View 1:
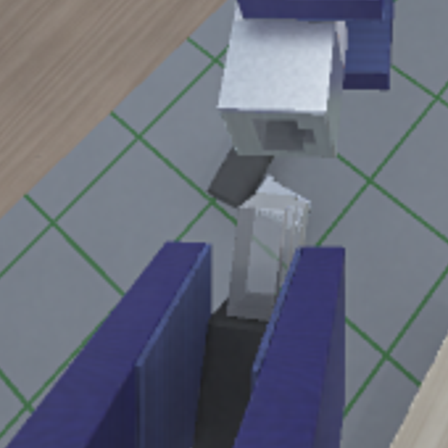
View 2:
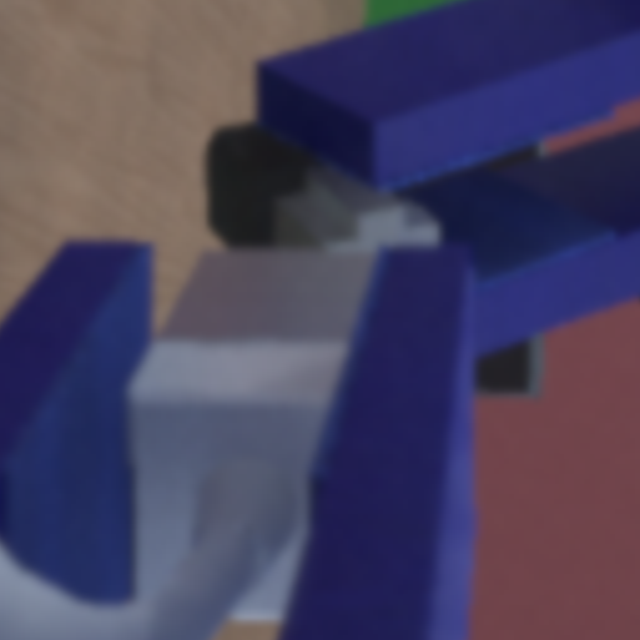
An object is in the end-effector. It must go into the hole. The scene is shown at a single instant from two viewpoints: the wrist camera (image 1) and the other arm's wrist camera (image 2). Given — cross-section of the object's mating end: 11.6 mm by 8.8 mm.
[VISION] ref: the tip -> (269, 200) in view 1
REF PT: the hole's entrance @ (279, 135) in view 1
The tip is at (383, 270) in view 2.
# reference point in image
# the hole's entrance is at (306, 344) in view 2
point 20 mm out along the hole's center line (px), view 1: (262, 265)
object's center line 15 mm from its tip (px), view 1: (257, 308)
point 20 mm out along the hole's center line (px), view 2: (344, 241)
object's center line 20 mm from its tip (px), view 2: (312, 206)
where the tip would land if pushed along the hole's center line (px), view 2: (364, 336)
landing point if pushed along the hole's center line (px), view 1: (280, 122)
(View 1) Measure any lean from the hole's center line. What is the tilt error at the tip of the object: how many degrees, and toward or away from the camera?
30° toward the camera
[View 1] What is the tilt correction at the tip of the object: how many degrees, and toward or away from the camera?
30° away from the camera
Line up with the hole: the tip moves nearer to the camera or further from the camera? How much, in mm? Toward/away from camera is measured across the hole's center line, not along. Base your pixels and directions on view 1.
5 mm further
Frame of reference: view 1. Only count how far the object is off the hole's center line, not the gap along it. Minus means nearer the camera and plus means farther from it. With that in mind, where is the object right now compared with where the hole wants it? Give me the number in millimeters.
-5 mm
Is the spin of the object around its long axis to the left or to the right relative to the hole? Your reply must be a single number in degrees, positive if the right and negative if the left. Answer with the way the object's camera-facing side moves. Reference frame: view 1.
0
